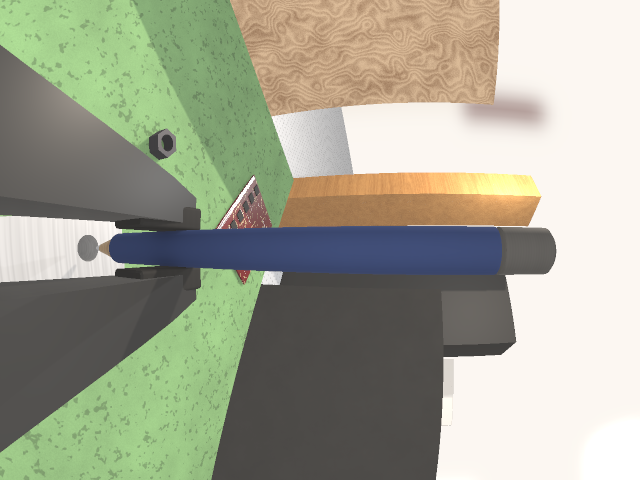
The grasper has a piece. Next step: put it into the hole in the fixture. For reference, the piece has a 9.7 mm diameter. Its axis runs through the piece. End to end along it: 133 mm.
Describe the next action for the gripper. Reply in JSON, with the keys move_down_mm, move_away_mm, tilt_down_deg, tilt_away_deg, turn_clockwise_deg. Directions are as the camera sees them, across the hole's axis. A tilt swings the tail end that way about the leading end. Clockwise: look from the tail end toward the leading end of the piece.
{"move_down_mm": 0.0, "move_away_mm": -0.1, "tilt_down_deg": 0, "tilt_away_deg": 0, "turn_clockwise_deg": 0}
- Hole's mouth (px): (88, 248)
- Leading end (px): (96, 248)
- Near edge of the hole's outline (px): (77, 248)
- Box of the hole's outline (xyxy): [77, 234, 98, 261]
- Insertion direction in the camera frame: [-0.96, 0.00, 0.27]
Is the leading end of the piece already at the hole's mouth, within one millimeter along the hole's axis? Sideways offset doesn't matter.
No
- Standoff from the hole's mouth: 7 mm
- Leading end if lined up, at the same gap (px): (96, 248)
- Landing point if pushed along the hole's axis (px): (88, 248)
